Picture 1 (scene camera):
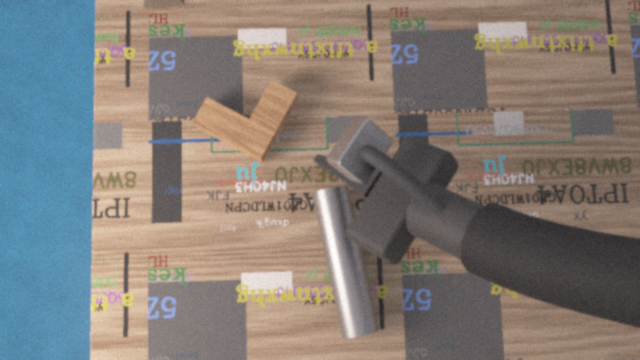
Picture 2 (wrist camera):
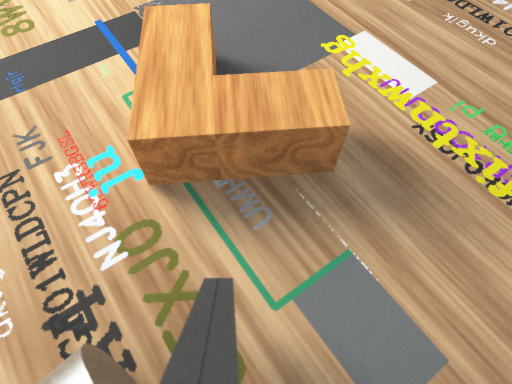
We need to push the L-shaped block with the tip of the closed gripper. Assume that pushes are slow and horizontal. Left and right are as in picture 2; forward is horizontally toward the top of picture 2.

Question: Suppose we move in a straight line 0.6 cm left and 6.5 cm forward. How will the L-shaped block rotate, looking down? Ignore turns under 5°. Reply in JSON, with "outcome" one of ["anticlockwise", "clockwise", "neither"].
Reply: {"outcome": "neither"}

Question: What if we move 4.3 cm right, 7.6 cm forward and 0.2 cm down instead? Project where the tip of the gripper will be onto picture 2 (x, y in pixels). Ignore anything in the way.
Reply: [331, 107]

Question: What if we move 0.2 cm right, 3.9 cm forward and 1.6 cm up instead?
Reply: [229, 150]

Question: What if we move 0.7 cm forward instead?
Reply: [219, 265]
